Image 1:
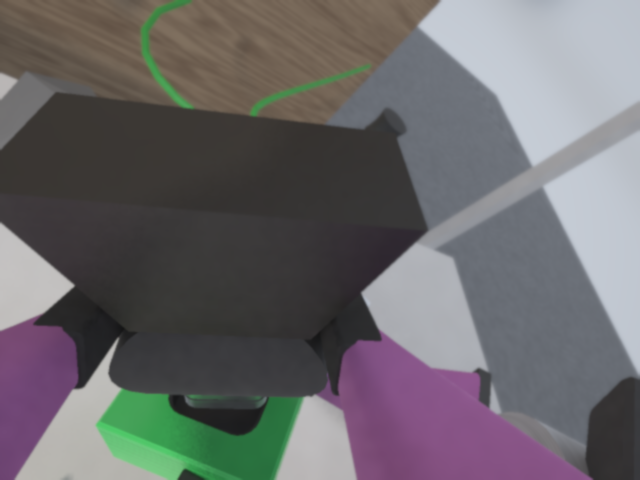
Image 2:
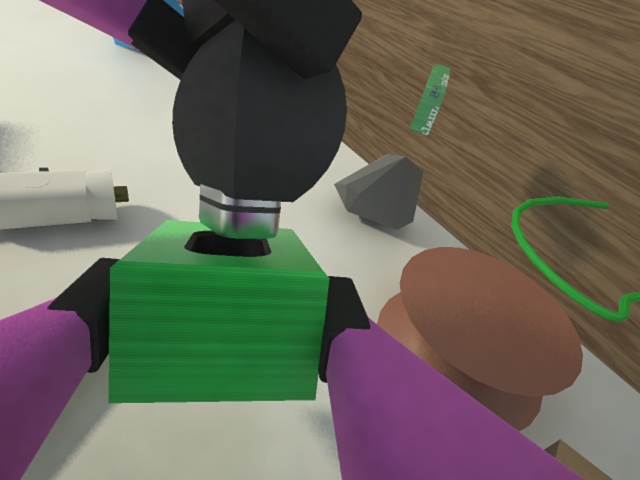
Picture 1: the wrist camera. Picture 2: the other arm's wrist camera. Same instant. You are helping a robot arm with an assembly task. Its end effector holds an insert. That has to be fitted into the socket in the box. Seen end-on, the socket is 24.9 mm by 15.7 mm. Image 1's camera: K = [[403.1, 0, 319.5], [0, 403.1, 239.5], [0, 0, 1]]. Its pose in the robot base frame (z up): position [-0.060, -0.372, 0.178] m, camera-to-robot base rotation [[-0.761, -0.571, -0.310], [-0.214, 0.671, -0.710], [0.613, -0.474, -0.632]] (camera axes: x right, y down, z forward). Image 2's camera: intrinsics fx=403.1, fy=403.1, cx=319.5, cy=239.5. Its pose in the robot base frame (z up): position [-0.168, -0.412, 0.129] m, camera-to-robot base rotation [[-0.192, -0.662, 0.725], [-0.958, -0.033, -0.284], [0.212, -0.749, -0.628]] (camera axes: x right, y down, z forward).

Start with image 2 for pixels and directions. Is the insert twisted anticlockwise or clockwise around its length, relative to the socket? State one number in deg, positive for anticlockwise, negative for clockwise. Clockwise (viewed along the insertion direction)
20
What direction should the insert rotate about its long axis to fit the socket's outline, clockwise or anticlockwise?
Clockwise
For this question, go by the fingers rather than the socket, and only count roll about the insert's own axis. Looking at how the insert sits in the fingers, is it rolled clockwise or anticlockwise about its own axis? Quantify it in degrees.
0°
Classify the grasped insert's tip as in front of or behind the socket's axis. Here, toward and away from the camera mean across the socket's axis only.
In front
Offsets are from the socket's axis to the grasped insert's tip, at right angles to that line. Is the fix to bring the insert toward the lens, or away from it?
Away from the lens, 1.8 mm.
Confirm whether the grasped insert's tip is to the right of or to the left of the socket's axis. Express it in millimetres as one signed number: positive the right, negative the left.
1.3
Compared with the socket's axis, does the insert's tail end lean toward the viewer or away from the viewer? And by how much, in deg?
0°
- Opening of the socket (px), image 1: x=219, y=394
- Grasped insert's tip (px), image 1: x=227, y=387
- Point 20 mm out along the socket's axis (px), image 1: x=218, y=358
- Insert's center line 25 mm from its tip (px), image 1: x=227, y=339
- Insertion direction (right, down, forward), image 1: [-0.15, 0.71, 0.69]
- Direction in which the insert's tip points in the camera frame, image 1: [-0.15, 0.71, 0.69]
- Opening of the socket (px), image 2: x=229, y=242
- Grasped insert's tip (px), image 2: x=236, y=228
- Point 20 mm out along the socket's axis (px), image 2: x=235, y=151
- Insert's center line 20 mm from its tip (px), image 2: x=242, y=135
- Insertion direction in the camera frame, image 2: [-0.11, 0.98, 0.18]
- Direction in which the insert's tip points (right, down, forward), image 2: [-0.11, 0.98, 0.18]
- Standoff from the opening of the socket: 3.4 mm
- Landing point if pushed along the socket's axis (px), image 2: x=235, y=244
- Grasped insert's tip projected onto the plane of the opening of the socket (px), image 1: x=227, y=392
